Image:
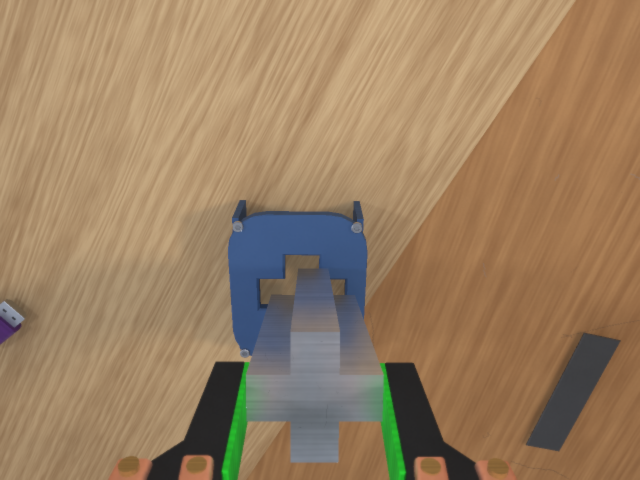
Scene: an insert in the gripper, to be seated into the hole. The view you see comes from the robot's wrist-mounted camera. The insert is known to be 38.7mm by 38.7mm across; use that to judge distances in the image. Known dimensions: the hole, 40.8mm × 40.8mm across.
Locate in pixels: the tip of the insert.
(312,309)

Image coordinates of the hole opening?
(302,295)

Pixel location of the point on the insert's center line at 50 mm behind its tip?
(313,345)

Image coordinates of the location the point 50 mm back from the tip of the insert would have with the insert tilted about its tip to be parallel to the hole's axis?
(311,378)

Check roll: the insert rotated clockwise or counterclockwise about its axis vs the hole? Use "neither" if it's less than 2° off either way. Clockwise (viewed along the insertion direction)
neither

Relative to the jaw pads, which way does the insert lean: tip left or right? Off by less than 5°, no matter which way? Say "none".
none

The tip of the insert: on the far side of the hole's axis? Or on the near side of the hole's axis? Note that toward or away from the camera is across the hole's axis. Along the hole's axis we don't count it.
Far side

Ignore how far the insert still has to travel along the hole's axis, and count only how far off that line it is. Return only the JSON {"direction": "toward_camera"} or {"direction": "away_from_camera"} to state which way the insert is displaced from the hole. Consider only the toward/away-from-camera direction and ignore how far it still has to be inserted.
{"direction": "away_from_camera"}

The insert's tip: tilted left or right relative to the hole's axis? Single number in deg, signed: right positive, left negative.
0

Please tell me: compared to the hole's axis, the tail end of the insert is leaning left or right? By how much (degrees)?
0°

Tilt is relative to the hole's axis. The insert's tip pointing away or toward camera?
away
